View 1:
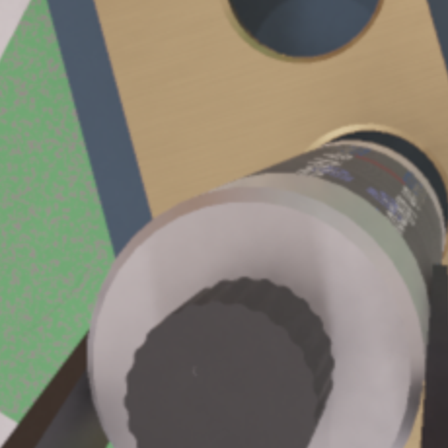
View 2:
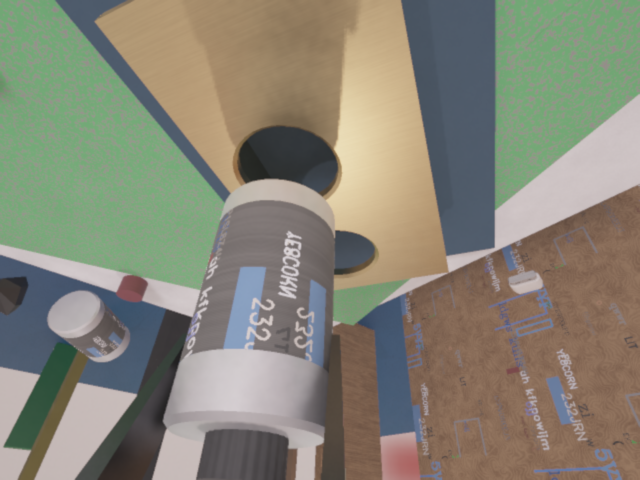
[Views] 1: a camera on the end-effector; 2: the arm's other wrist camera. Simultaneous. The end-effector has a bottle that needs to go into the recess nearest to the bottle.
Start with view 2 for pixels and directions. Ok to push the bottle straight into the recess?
Yes. It's lined up and straight, so push it straight in.
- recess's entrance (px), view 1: (367, 212)
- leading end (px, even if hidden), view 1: (352, 233)
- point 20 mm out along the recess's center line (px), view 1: (358, 224)
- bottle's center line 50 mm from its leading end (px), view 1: (313, 282)
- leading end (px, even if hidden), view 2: (280, 217)
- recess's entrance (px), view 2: (287, 172)
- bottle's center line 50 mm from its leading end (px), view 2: (266, 313)
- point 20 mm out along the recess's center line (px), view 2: (283, 199)
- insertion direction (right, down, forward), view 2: [0.04, -0.79, 0.61]
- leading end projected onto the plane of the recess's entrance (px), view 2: (286, 172)
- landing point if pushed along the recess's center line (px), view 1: (368, 212)
